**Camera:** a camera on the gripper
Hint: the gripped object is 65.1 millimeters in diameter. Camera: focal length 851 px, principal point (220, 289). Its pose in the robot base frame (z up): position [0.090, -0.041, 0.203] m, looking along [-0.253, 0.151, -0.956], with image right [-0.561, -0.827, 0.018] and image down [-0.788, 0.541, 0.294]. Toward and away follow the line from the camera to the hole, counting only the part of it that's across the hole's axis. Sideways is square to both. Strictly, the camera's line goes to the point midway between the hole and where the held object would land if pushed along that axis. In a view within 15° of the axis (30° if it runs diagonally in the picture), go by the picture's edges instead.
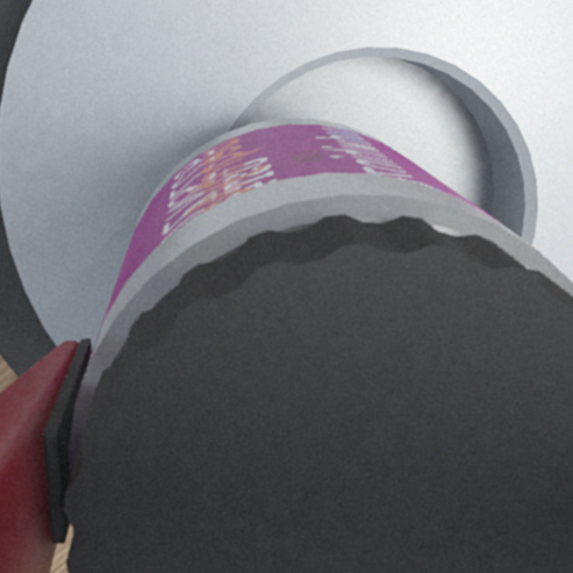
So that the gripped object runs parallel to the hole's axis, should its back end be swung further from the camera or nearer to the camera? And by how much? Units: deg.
0 degrees

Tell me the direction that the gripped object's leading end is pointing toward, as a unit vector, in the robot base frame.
[0.01, -0.01, -1.00]

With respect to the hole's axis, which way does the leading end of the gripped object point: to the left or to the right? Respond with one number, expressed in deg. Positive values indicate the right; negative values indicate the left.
0

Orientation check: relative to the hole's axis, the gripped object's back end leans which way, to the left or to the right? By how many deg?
0 degrees

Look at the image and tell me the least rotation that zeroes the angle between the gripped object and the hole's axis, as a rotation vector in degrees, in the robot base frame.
[1, 0, 0]
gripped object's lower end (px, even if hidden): (291, 284)
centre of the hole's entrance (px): (370, 221)
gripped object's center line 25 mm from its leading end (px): (304, 328)
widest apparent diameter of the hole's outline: 322 px
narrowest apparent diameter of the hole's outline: 303 px
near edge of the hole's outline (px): (293, 81)
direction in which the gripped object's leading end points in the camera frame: [-0.02, -0.31, 0.95]
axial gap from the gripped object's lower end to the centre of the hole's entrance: 12.8 mm
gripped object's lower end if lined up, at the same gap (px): (382, 235)
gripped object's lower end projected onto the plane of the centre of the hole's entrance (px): (285, 266)
